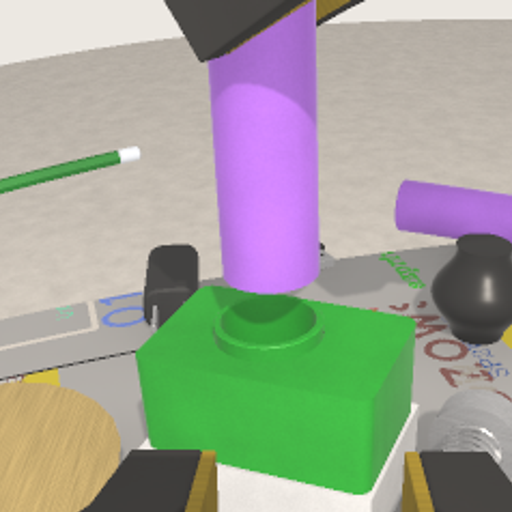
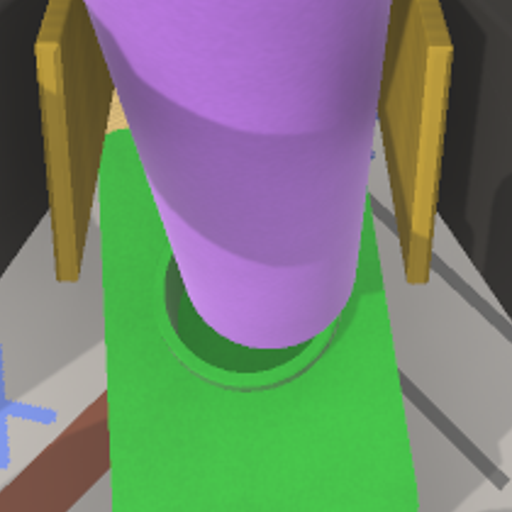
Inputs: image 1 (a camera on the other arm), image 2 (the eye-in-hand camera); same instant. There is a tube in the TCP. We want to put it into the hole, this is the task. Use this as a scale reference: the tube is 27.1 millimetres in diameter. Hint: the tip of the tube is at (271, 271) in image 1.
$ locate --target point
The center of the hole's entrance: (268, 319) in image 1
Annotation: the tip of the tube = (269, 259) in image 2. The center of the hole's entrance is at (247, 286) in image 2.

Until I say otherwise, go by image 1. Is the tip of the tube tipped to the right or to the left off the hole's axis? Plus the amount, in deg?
0.0 degrees
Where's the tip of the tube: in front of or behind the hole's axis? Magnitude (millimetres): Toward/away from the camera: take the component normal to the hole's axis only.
4 mm behind
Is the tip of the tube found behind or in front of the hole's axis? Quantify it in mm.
4 mm behind
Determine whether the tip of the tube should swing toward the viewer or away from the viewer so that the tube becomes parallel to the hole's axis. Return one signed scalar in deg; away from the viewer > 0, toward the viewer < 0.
0.0
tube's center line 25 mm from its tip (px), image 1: (267, 188)
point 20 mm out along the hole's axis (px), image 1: (265, 256)
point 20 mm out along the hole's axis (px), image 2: (241, 251)
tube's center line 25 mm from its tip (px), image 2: (263, 207)
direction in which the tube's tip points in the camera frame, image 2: [0.04, 0.50, 0.87]
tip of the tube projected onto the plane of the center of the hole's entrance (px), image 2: (271, 281)
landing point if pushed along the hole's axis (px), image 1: (273, 312)
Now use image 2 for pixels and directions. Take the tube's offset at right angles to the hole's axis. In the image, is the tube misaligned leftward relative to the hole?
No
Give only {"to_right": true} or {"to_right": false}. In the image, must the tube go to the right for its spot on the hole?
{"to_right": false}
